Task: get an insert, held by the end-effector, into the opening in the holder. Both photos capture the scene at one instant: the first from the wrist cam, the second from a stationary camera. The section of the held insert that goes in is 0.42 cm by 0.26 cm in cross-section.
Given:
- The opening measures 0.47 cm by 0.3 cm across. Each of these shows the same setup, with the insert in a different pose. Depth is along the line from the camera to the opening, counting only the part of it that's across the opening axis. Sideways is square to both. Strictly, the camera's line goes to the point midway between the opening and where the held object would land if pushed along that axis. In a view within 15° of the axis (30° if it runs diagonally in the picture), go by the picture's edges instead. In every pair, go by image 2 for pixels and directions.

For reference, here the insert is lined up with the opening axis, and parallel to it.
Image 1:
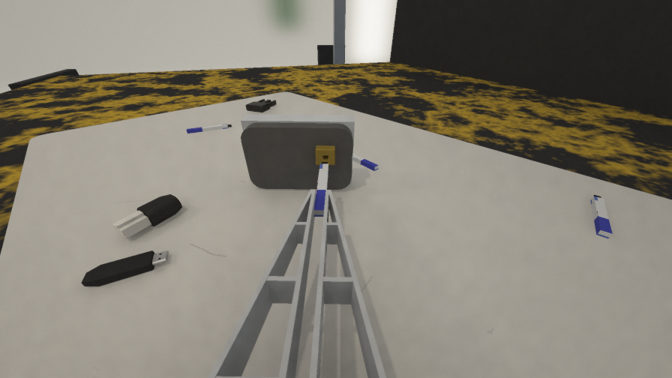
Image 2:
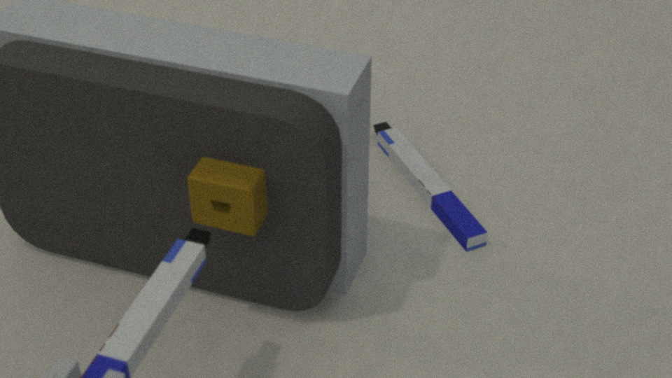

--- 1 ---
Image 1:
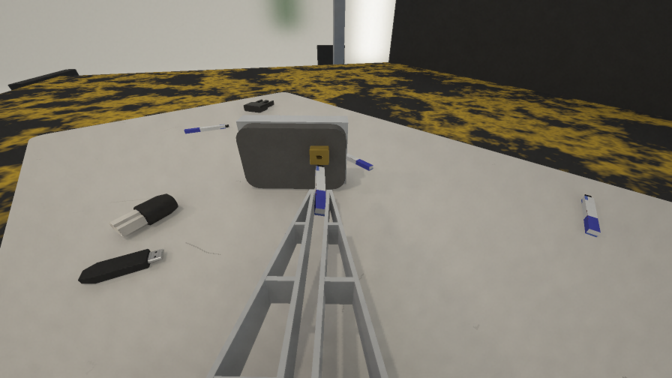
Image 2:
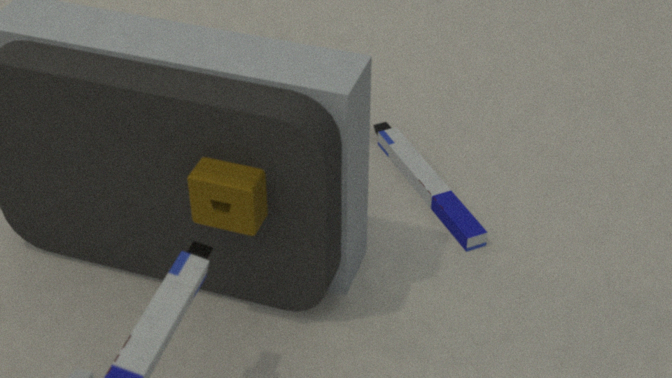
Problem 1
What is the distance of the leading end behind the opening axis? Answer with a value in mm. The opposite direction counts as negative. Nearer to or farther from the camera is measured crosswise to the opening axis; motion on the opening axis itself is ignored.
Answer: 0.5
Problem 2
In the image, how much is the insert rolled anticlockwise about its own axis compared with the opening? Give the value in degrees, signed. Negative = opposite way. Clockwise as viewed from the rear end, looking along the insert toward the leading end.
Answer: -12.3
